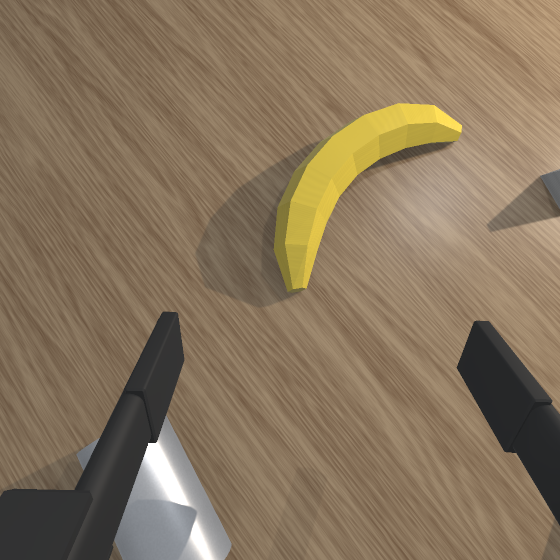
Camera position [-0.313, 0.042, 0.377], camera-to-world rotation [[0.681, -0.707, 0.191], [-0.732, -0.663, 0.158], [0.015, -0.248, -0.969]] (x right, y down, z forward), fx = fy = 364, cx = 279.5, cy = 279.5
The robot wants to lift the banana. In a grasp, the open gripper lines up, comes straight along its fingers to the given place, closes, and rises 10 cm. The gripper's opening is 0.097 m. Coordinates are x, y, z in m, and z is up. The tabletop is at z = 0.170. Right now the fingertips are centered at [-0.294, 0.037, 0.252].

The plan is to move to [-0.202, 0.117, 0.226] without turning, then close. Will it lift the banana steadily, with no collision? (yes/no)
no

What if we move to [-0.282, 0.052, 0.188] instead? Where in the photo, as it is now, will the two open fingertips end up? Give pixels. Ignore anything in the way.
[208, 310] and [392, 315]

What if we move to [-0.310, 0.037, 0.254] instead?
[142, 373] and [439, 381]

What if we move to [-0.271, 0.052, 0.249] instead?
[200, 263] and [464, 271]

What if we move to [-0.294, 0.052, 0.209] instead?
[181, 322] and [390, 328]

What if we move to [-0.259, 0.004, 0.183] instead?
[305, 342] and [487, 348]

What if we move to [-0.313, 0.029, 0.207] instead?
[187, 390] and [402, 396]
